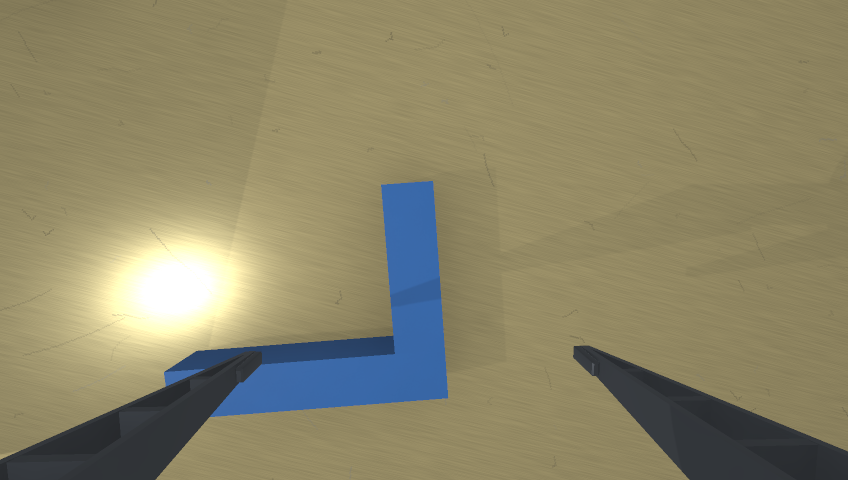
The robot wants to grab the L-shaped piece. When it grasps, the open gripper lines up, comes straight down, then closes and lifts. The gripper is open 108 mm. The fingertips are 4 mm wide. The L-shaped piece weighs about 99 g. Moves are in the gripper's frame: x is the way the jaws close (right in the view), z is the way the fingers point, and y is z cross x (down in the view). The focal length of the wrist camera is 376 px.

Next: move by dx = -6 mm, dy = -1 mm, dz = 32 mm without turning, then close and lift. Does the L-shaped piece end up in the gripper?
No
